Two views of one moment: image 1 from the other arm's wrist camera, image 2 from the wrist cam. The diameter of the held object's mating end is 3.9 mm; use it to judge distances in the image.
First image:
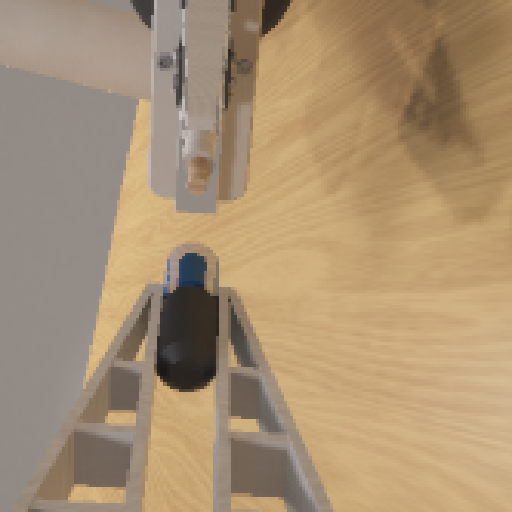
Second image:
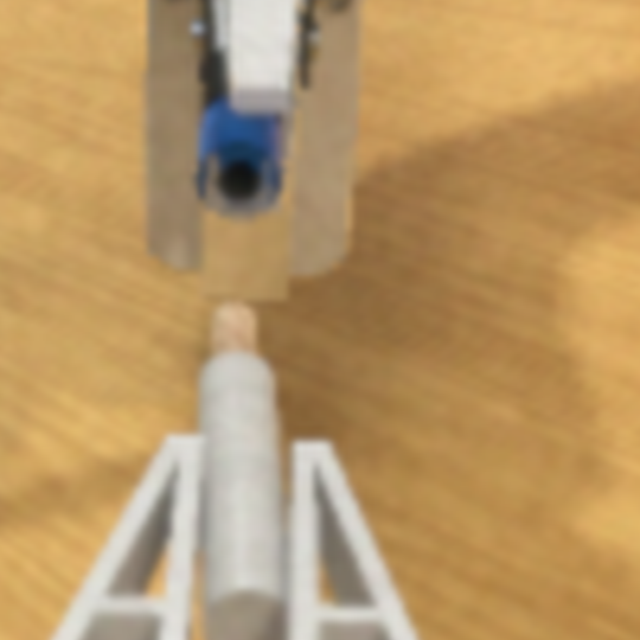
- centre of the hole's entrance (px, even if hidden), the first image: [192, 265]
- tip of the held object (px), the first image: [197, 186]
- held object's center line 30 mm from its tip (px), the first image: [200, 135]
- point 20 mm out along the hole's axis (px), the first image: [195, 213]
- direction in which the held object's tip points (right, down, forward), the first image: [-0.01, 0.45, -0.90]
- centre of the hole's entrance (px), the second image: [238, 181]
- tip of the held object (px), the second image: [233, 322]
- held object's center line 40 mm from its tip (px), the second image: [245, 575]
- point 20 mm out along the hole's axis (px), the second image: [235, 265]
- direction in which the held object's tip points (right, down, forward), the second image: [-0.06, -0.48, 0.88]
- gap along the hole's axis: 31.9 mm
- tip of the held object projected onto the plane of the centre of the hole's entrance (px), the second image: [238, 181]
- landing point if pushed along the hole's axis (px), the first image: [192, 265]
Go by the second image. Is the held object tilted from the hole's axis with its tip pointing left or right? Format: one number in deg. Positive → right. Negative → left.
-2
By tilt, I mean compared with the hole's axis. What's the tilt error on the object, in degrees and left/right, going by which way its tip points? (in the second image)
2° left
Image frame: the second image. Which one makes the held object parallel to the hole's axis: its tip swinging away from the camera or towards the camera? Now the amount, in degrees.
0 degrees
